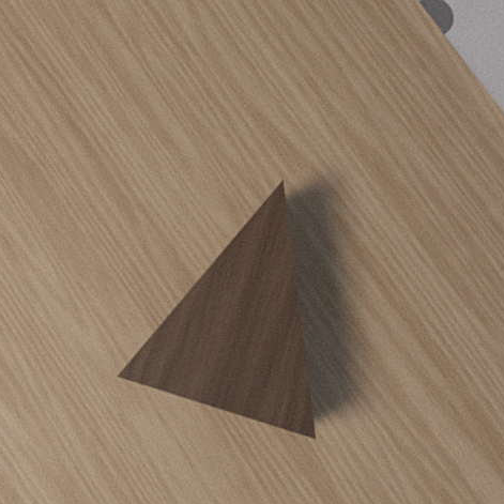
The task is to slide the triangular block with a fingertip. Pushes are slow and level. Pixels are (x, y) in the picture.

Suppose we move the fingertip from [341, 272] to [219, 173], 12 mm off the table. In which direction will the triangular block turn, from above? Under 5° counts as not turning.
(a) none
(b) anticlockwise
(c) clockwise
b
